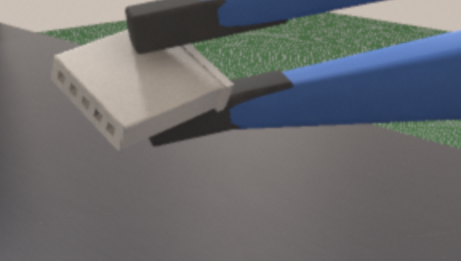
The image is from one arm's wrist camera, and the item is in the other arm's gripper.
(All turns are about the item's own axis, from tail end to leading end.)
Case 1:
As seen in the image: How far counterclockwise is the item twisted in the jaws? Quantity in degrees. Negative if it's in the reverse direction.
-29
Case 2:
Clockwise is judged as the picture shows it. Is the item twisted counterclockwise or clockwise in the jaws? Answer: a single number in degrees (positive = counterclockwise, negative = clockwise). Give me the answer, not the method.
-29
